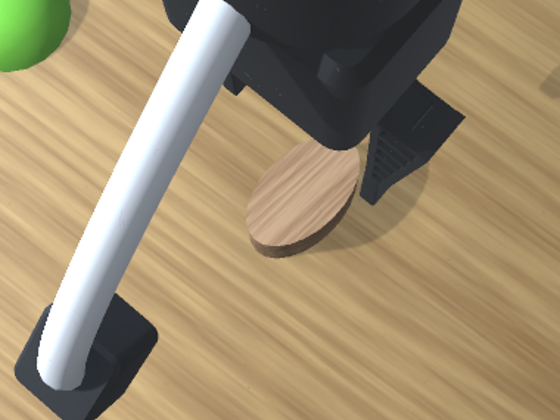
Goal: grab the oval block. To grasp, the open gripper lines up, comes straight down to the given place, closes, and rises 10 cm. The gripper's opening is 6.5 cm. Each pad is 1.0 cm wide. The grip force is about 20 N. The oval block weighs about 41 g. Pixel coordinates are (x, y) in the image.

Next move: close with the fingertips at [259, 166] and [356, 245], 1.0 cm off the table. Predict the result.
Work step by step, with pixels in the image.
Way in: clear.
The fingers overlap it by 2.2 cm from their tips.
Width at the pads: 3.9 cm
Once gripped, the pads press on it head-on.
Weight: about 41 g
Center of mass: [303, 197], 0.1 cm horizontally from the middle of where it's gripped
The pads can hold that.
Answer: It's held firmly, and lifts cleanly.
